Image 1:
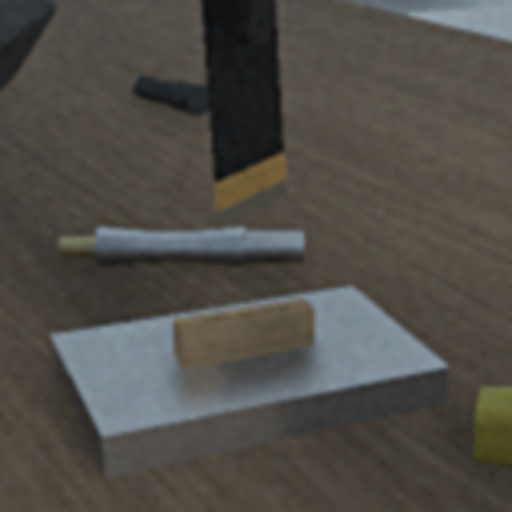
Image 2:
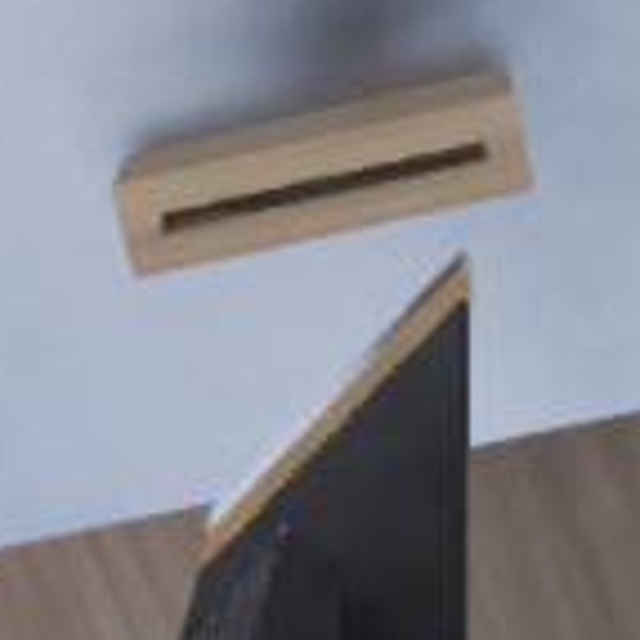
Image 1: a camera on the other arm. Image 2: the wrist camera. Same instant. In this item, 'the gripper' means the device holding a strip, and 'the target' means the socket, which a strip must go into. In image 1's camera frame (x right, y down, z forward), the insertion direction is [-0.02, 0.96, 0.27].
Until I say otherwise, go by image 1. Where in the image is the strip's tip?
x=253, y=211
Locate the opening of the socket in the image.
x=244, y=313
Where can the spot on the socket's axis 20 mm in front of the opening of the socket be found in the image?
x=243, y=229
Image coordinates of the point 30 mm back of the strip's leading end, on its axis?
x=244, y=74
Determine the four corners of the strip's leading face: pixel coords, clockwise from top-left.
x=217, y=229, x=283, y=195, x=287, y=195, x=220, y=229
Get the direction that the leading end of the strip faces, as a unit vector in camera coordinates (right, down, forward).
[0.02, 0.96, 0.29]
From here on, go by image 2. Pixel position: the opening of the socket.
x=321, y=187
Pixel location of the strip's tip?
x=340, y=385
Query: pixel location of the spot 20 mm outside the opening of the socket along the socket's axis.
x=316, y=263
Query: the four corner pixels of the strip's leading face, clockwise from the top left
x=460, y=250, x=470, y=259, x=225, y=514, x=215, y=506
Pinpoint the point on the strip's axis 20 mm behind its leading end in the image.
x=320, y=506
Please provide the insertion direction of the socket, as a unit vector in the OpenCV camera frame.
[0.02, -0.34, 0.94]
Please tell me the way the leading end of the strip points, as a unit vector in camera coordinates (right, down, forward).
[0.06, -0.34, 0.94]
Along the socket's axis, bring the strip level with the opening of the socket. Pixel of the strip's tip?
x=343, y=271
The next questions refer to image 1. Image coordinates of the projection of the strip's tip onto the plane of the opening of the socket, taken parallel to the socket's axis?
x=255, y=324
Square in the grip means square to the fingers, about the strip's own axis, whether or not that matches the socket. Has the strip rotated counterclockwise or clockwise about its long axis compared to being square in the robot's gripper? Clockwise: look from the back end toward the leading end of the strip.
Clockwise
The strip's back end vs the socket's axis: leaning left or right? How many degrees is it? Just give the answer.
Left, 3°
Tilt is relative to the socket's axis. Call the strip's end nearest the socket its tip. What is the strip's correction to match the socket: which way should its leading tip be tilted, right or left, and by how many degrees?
Left, 3 degrees
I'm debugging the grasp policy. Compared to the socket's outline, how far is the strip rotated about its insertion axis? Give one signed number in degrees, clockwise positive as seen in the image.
-35°
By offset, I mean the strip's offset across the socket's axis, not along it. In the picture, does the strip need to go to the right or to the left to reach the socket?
It needs to go to the left.
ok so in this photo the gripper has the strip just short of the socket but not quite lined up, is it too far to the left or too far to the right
too far to the right
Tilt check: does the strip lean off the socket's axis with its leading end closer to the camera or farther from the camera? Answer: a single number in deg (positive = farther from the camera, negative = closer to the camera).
1
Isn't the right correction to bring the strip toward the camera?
No
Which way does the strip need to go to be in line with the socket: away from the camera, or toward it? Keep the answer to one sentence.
It needs to go away from the camera.
